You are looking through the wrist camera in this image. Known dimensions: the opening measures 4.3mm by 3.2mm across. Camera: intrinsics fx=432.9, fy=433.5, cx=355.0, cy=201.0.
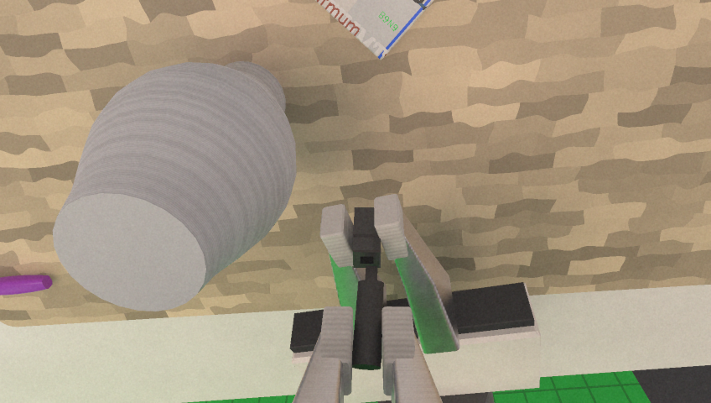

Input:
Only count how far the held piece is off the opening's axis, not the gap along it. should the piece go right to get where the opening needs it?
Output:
no
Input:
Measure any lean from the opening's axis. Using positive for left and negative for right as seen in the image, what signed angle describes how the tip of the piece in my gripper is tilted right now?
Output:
-3°
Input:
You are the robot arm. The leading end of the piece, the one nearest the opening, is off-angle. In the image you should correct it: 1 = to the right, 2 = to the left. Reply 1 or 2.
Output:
2
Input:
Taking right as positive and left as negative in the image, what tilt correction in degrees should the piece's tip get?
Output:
-3°
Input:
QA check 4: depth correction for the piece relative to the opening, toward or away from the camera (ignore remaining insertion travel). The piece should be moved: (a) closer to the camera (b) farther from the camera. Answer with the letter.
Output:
a
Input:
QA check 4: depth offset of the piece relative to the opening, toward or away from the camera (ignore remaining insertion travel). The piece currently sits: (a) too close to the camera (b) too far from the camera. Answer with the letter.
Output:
b
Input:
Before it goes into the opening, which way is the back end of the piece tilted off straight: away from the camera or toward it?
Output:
The back end is tilted 6° away from the camera.
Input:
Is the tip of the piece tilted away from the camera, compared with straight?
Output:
No
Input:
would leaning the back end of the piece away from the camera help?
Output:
no
